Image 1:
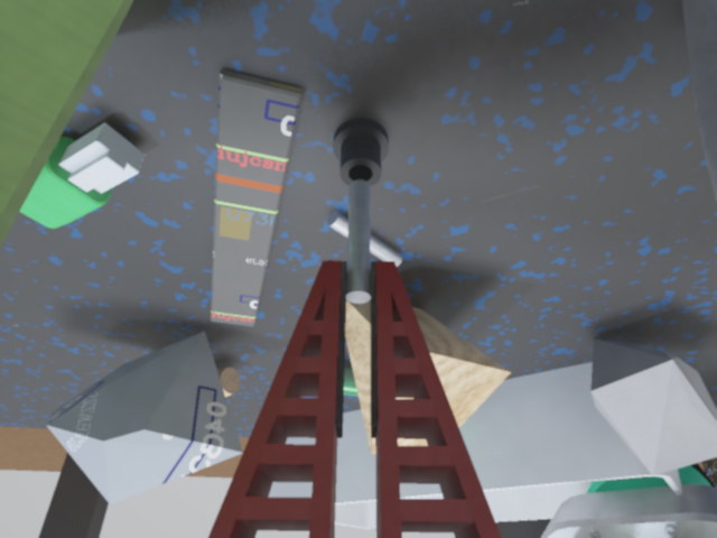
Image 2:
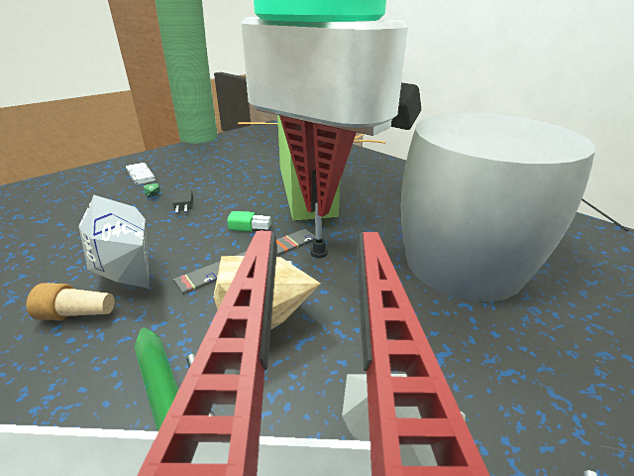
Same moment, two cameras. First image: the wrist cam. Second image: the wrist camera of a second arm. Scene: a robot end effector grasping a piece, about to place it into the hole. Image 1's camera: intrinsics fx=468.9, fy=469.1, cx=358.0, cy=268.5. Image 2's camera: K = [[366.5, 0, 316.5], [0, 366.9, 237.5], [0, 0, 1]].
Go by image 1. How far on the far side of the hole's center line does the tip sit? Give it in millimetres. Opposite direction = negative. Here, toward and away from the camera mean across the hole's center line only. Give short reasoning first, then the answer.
Image 1: tip at [359, 187], hole at [360, 173]
Image 2: tip at [318, 237], hole at [319, 241]
Let g be the gap along the axis, d the offset away from image 1's camera, and s the offset to the right in image 1
s ≈ -0.2 mm
In image 1 it looks 3.1 mm out along the axis: 0.7 g + 0.71 d = 3.1
In image 2 it looks 2.8 mm out along the axis: 0.84 g - 0.44 d - 0.33 s = 2.8
Solving: g = 3.7 mm, d = 0.8 mm
Answer: +0.8
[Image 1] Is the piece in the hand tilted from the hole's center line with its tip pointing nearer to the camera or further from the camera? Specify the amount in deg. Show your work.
If it were straight, the piece would be seen about 46° from end-on
It's seen about 47° from end-on
Its tail end leans 47 - 46 = 1° further from the camera, so its tip points nearer to the camera
Answer: 1° nearer
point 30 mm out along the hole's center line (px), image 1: [359, 278]
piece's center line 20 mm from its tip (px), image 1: [358, 256]
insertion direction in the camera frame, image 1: [0.01, -0.83, 0.56]
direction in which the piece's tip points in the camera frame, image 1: [0.01, -0.84, 0.54]
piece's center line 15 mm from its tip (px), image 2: [318, 221]
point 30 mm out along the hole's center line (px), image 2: [319, 208]
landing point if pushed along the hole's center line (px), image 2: [318, 241]
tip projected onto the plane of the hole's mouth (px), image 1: [359, 176]
